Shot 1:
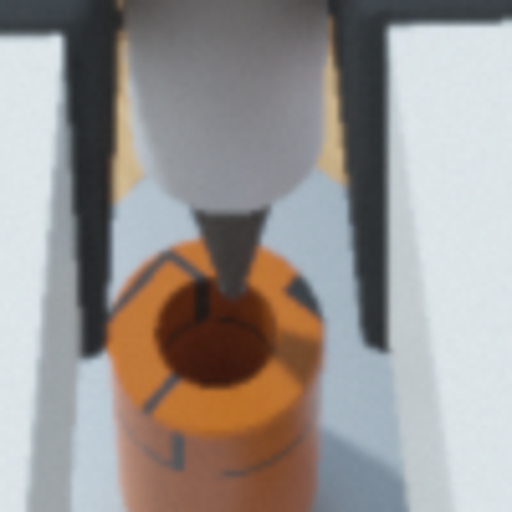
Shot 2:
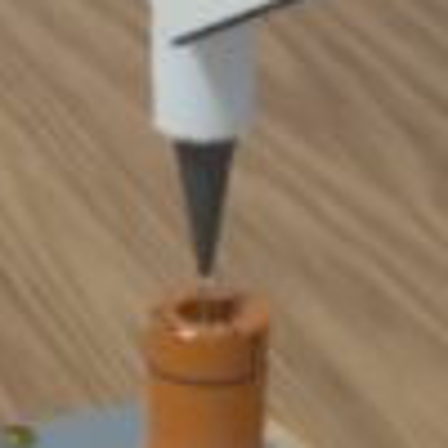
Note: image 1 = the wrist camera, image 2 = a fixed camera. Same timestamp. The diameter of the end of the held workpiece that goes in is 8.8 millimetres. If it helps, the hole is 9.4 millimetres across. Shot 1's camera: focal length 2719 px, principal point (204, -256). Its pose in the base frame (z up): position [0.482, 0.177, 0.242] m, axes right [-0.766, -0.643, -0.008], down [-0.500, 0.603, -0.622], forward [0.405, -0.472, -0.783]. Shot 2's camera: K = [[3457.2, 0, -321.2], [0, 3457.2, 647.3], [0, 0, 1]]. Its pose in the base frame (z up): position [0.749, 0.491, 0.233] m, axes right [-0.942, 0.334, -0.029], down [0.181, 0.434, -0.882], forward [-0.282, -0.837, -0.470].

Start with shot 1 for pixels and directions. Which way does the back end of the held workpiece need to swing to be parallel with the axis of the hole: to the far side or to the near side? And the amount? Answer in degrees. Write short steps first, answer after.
Tip at (233, 288)
30 mm back along its center line: (226, 61)
If it were straight, that would be at (233, 77)
The difference has a component of 17.0 px to the far side
At about 12.93 px/mm, that's 17.0 / 12.93 = 1.3 mm
Its back end leans asin(1.3 / 30) = 2° that way, so its tip points to the near side
So: 2° to the near side
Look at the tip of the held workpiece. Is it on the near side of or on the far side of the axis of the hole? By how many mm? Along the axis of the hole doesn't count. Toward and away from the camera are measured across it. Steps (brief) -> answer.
Shot 1: tip at (233, 288), hole at (216, 332)
Shot 2: tip at (205, 274), hole at (209, 310)
Let g be the gap along the axis, d the offset away from shot 1's camera, and s the offset to the right in shot 1
s ≈ 1.3 mm
In shot 1 it looks 3.2 mm out along the axis: 0.44 g + 0.9 d - 0.01 s = 3.2
In shot 2 it looks 4.8 mm out along the axis: 0.92 g + 0.14 d + 0.35 s = 4.8
Solving: g = 4.5 mm, d = 1.4 mm
So: 1.4 mm to the far side
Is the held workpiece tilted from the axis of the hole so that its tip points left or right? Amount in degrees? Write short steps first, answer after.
Tip at (233, 288)
30 mm back along its center line: (226, 61)
If it were straight, that would be at (233, 77)
The difference has a component of 6.4 px left
At about 15.08 px/mm, that's 6.4 / 15.08 = 0.4 mm
Its back end leans asin(0.4 / 30) = 1° that way, so its tip points right
So: 1° right
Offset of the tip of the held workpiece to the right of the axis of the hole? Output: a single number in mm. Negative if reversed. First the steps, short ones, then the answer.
Tip at (233, 288), hole at (216, 332)
Gap along the axis ≈ 4.5 mm
Pushed straight in, it lands at (233, 316)
Its miss has a component of 16.6 px right
Scale that way ≈ 13.17 px/mm
Offset = 16.6 / 13.17 = 1.3 mm
So: 1.3
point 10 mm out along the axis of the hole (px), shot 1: (215, 270)
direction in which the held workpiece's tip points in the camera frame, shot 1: [0.02, 0.66, 0.75]
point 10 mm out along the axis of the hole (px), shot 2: (212, 240)
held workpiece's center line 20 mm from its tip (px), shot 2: (204, 133)
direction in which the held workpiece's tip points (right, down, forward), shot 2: [0.07, 0.88, 0.46]
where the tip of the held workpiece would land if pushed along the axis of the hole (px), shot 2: (203, 305)
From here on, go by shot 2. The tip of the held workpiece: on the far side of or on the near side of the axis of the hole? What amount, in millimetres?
1.7 mm to the far side
